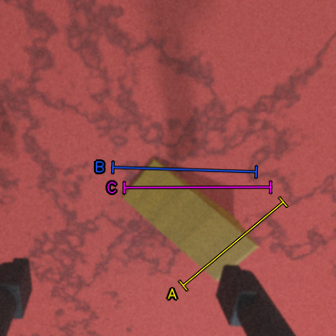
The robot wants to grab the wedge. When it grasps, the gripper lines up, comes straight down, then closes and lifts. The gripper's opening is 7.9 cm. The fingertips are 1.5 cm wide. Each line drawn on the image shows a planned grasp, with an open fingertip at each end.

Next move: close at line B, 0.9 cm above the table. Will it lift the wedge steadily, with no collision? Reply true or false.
false
